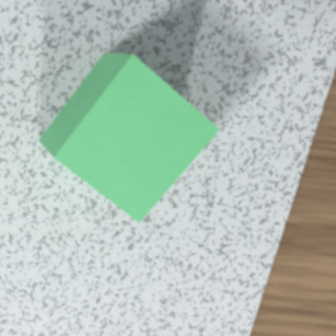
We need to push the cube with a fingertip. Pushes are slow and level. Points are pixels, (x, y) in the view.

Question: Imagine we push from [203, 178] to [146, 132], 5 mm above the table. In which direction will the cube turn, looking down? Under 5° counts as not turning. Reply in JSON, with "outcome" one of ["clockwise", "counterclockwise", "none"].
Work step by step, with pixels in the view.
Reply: In the view, it goes mostly left.
The center of mass is at [121, 135]. Projected to the push's height, it's at [110, 130].
The push's line passes above the center of mass.
Pushing left, above the center of mass, turns it counterclockwise.
Answer: {"outcome": "counterclockwise"}
